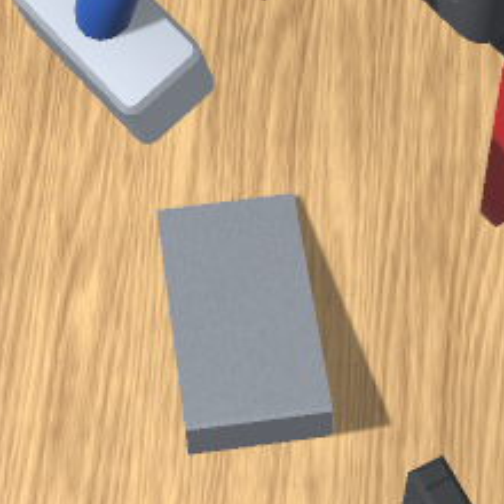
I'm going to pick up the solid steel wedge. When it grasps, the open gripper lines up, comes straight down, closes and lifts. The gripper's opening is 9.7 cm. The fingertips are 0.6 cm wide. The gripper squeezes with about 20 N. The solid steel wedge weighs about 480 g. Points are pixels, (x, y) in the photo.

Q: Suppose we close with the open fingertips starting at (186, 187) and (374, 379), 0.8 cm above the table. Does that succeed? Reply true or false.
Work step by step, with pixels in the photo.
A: Way in: clear.
The fingers overlap it by 0.8 cm from their tips.
They meet a corner or a slope.
That's too steep for friction to hold.
Answer: false
